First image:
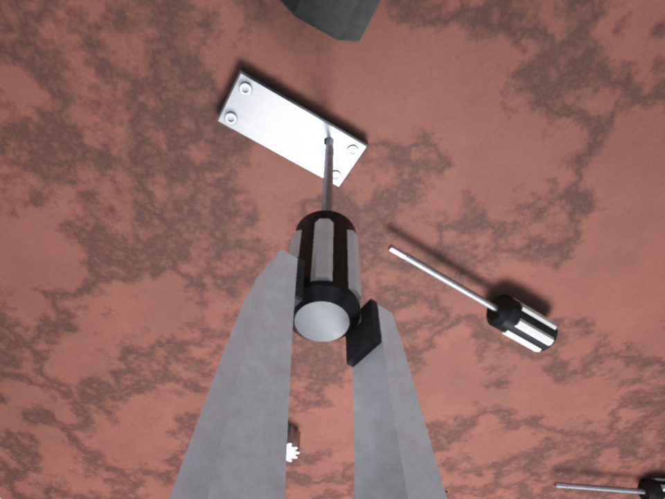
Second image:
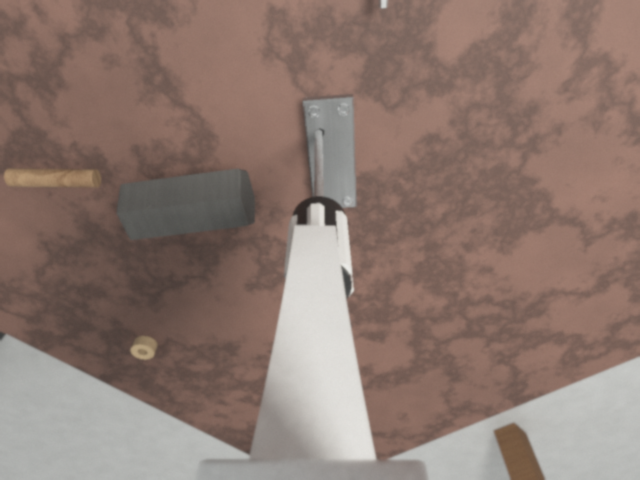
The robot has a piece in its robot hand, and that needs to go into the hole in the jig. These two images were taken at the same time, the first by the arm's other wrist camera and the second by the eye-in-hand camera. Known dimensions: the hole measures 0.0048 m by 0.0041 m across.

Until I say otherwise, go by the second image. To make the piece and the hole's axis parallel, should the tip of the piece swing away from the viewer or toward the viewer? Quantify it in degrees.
away, 1°

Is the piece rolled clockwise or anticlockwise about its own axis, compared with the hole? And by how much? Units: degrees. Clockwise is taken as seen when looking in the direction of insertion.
Hard to tell from this view: probably between 28° clockwise and 1° anticlockwise. I'd look again from closer, or from another side.

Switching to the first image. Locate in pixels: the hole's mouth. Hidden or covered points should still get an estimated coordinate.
[328, 141]

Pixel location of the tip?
[329, 140]

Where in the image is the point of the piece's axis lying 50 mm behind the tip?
[327, 190]

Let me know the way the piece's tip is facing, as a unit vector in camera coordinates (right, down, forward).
[0.01, -0.59, 0.81]

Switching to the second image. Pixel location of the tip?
[318, 132]

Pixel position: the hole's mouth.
[320, 132]

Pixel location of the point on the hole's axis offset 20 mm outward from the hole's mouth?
[320, 147]

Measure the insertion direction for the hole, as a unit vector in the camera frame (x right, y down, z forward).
[-0.01, -0.60, 0.80]

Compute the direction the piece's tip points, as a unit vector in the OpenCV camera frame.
[-0.01, -0.61, 0.79]

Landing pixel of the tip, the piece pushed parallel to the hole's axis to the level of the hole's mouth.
[318, 132]

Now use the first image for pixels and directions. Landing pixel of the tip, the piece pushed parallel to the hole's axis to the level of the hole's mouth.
[329, 140]

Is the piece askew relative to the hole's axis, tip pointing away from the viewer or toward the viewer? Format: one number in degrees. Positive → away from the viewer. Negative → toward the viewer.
1
